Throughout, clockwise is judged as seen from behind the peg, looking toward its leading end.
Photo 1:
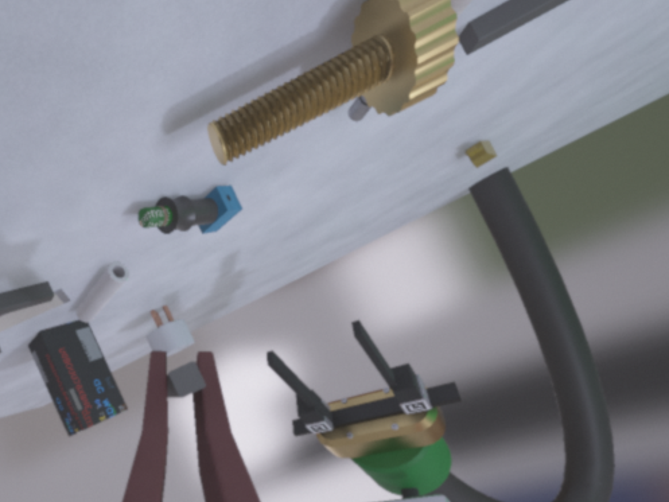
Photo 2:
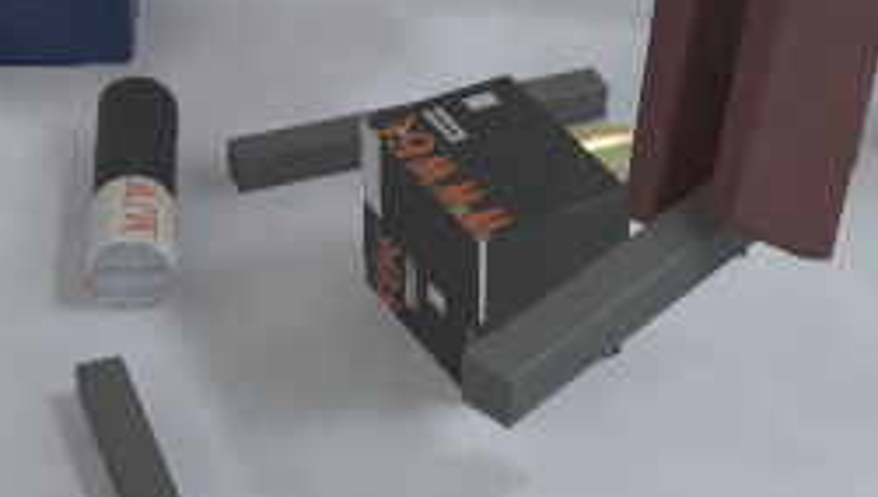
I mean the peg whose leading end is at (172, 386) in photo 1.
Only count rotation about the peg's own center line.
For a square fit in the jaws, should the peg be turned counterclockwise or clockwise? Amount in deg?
26° clockwise
